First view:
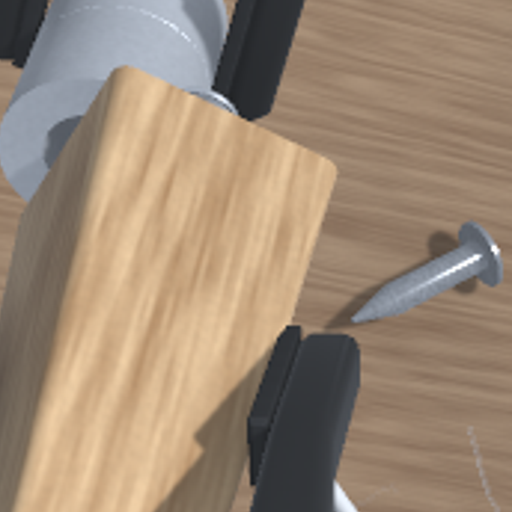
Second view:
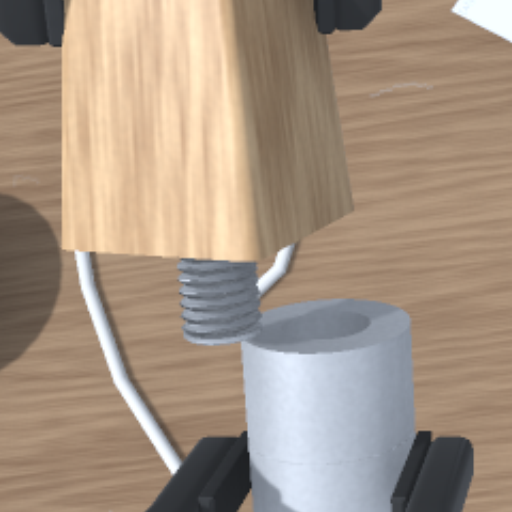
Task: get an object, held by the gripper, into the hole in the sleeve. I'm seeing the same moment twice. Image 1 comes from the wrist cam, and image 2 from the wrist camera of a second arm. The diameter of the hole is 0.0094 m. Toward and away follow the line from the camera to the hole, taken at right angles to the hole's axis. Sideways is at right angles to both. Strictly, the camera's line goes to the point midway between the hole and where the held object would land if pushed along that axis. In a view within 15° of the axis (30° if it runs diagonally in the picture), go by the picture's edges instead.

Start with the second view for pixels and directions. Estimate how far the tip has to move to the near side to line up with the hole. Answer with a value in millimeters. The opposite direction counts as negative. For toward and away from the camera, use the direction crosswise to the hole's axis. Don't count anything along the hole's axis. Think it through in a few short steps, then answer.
The second view: tip at (223, 333), hole at (326, 324)
The first view: tip at (198, 119), hole at (92, 155)
Let g be the gap along the axis, d the offset away from the second view's camera, and s the offset to the right in the second view
s ≈ -10.5 mm
In the second view it looks -0.1 mm out along the axis: 0.95 g + 0.32 d + 0.01 s = -0.1
In the first view it looks -5.9 mm out along the axis: 0.63 g + 0.73 d + 0.25 s = -5.9
Solving: g = 2.1 mm, d = -6.3 mm
=> -6.3
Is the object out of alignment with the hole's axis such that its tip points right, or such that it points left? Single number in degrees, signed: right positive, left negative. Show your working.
Tip at (223, 333)
30 mm back along its center line: (199, 40)
If it were straight, that would be at (200, 41)
The difference has a component of 1.8 px left
At about 10.75 px/mm, that's 1.8 / 10.75 = 0.2 mm
Its rear end leans asin(0.2 / 30) = 0° that way
=> 0
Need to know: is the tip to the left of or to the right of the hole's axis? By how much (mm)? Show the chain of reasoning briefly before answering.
Tip at (223, 333), hole at (326, 324)
Gap along the axis ≈ 2.1 mm
Pushed straight in, it lands at (224, 353)
Its miss has a component of 103.6 px left
Scale that way ≈ 9.86 px/mm
Offset = 103.6 / 9.86 = 10.5 mm
=> 10.5 mm left
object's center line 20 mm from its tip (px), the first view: (159, 263)
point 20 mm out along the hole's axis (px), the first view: (44, 295)
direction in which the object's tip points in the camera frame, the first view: [0.00, -0.53, 0.85]
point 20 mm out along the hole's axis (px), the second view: (315, 143)
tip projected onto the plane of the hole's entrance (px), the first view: (201, 106)
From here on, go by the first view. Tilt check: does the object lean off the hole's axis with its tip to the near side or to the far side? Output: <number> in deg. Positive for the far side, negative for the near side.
-1
